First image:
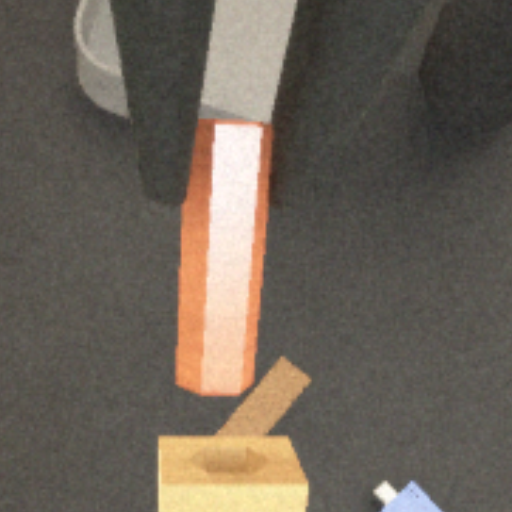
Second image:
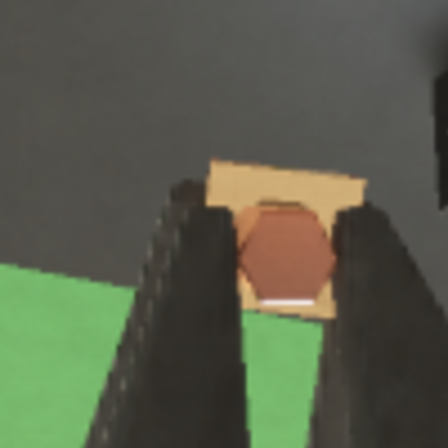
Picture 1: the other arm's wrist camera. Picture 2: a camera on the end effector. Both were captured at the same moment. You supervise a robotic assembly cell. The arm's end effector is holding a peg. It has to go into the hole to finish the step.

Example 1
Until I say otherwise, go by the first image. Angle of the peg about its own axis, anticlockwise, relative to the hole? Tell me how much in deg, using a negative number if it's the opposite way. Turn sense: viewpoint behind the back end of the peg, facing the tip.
6
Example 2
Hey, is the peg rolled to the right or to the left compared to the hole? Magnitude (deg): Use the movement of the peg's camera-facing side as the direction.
right, 6°
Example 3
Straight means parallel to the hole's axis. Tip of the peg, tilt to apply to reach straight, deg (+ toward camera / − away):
-3°
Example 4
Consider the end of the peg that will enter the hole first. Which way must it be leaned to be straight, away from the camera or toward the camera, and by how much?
Away from the camera, 3°
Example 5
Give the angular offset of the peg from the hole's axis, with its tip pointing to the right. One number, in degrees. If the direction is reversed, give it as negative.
-1
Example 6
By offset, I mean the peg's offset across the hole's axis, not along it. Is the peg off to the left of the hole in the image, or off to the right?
It's off to the left.
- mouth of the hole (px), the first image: [229, 459]
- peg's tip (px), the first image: [214, 386]
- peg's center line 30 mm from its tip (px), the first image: [230, 128]
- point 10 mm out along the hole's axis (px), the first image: [232, 391]
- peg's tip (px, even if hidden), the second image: [264, 245]
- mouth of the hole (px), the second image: [279, 242]
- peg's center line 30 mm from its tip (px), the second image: [287, 258]
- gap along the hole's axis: 10.5 mm
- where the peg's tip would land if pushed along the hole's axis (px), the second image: [261, 238]
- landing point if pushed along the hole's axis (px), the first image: [211, 459]
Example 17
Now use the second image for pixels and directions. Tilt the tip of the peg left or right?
Right
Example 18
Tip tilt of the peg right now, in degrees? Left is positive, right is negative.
+2°
